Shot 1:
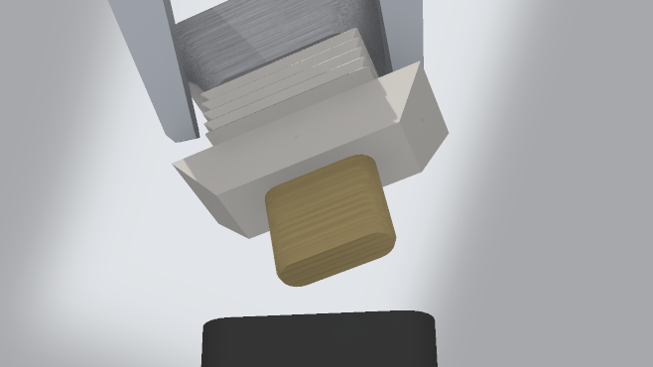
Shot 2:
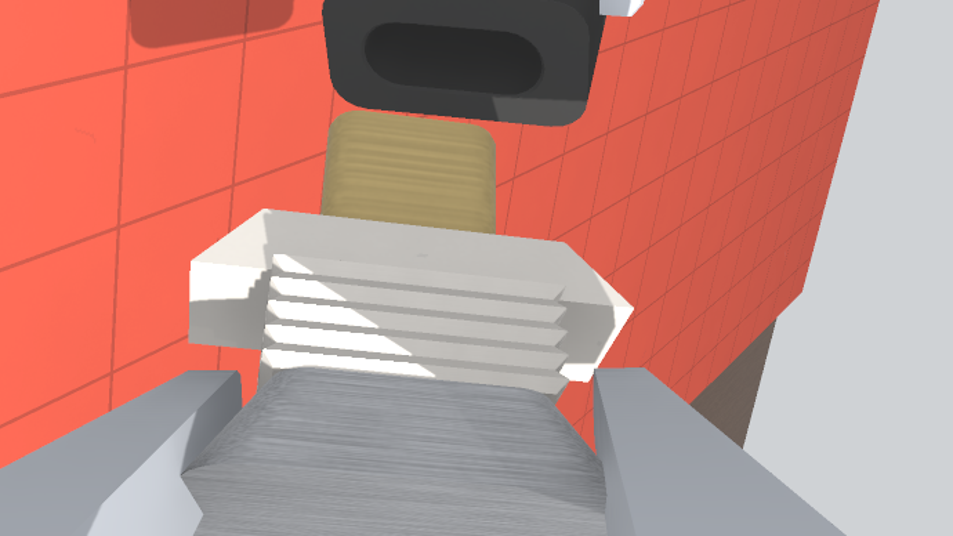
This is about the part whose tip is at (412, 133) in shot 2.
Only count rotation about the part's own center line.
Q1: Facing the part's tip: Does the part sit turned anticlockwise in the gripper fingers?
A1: yes

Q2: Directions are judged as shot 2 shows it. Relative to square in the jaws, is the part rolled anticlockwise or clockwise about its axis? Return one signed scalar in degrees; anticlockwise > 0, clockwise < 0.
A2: -14

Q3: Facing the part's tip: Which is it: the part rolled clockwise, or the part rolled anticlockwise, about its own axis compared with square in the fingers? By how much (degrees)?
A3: 14 degrees anticlockwise

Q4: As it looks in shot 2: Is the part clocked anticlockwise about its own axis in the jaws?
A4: no
